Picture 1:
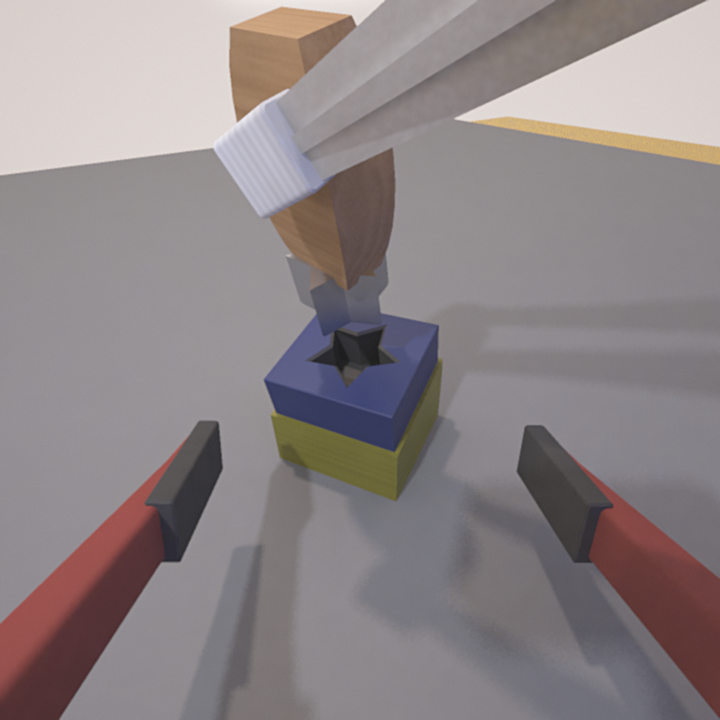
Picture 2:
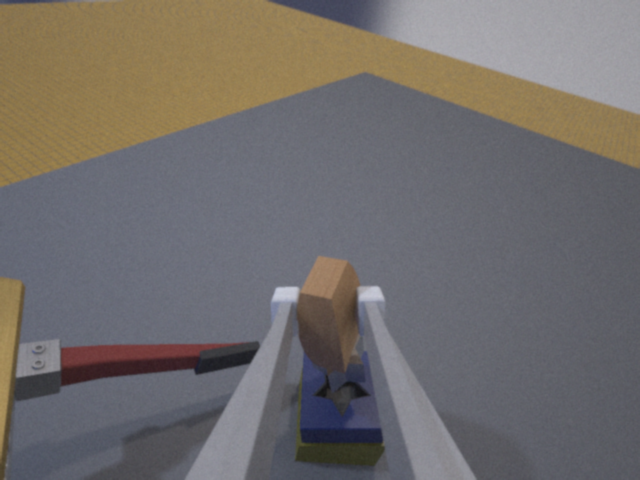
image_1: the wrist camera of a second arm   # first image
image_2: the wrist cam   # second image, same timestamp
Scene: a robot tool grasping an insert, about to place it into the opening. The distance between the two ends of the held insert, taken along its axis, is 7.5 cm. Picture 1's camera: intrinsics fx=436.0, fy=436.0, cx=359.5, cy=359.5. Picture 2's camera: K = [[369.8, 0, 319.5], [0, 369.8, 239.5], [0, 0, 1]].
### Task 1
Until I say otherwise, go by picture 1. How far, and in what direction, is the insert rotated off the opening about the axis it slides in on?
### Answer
20.3 degrees clockwise
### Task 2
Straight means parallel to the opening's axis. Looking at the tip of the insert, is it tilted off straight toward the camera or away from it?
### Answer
Away
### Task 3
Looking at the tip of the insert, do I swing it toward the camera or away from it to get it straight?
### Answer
Toward
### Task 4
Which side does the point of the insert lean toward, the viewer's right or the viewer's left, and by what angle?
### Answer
The viewer's right, 2.1°
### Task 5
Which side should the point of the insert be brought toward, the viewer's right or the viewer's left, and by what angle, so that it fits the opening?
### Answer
The viewer's left, 2.1°
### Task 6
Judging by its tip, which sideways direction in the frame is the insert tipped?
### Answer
Right
